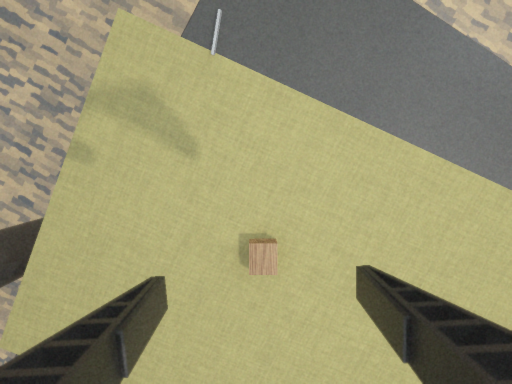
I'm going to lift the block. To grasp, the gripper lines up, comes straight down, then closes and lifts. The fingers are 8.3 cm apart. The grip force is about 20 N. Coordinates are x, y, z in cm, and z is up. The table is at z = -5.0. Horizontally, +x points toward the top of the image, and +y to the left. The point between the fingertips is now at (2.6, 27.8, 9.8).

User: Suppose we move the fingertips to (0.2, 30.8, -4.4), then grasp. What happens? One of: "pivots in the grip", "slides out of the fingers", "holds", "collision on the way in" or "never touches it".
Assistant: collision on the way in
